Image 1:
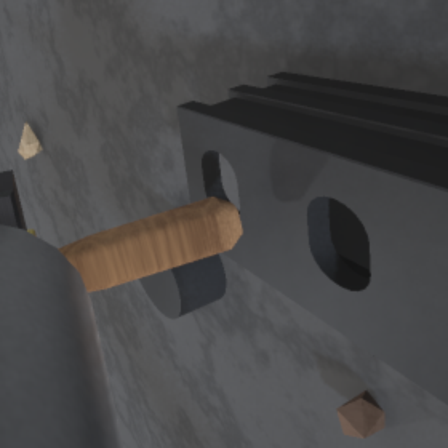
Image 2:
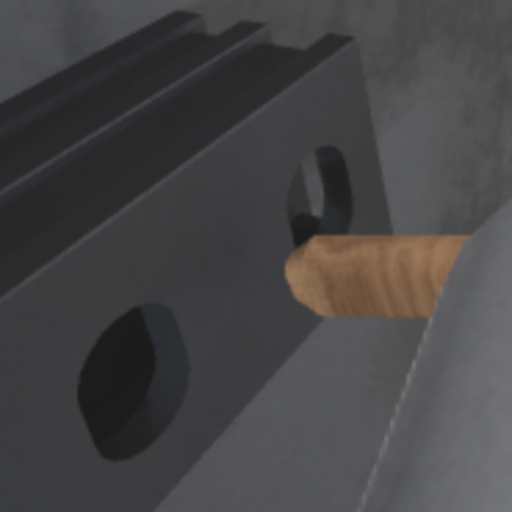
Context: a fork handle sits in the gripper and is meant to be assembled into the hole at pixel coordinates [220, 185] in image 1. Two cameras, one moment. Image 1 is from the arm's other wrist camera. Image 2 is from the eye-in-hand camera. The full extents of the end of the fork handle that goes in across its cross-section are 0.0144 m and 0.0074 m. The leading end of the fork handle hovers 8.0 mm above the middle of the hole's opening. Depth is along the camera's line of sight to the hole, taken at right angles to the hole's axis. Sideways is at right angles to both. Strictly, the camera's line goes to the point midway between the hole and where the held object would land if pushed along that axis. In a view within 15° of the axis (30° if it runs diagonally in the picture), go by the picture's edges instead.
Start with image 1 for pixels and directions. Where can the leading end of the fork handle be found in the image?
(236, 218)
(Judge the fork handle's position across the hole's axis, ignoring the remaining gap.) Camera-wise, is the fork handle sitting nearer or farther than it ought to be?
nearer
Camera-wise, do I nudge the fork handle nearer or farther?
farther
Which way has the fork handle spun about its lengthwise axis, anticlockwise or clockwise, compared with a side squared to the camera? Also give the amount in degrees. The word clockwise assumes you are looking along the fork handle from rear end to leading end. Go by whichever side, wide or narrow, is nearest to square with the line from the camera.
28 degrees clockwise
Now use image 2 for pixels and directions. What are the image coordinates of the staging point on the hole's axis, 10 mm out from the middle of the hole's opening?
(370, 216)
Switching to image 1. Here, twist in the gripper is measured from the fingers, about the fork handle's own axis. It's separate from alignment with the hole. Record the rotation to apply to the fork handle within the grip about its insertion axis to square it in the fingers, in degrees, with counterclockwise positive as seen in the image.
-11°
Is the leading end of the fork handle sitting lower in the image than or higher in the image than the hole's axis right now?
lower
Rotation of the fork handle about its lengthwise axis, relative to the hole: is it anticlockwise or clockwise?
anticlockwise
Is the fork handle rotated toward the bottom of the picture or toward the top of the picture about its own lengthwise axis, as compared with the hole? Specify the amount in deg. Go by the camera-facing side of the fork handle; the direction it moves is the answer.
7 degrees up
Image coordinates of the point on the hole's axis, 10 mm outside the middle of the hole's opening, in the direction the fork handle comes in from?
(191, 196)
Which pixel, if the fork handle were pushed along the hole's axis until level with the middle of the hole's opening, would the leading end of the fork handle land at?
(261, 208)
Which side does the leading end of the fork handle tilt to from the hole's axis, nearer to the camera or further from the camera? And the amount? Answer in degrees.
12 degrees nearer
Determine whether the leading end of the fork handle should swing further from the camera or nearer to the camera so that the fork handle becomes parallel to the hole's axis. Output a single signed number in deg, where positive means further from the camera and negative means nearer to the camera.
12
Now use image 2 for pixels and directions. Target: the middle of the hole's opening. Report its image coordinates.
(321, 205)
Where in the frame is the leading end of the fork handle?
(297, 275)
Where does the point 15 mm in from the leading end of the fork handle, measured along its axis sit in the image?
(389, 276)
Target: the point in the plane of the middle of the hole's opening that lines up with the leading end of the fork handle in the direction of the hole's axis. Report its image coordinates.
(255, 265)
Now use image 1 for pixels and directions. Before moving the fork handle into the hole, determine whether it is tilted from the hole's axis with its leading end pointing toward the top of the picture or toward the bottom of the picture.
down
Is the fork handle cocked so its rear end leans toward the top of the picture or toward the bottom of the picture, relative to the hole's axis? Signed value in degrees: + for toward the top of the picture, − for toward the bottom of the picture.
4
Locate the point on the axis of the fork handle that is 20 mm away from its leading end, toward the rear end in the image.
(162, 241)
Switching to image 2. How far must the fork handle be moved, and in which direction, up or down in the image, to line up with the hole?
11.2 mm up
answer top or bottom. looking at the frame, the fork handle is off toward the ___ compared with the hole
bottom
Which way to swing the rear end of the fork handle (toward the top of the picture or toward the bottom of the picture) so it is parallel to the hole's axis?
down
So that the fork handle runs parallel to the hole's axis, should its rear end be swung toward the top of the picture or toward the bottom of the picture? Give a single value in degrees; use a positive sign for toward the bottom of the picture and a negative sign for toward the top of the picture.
11
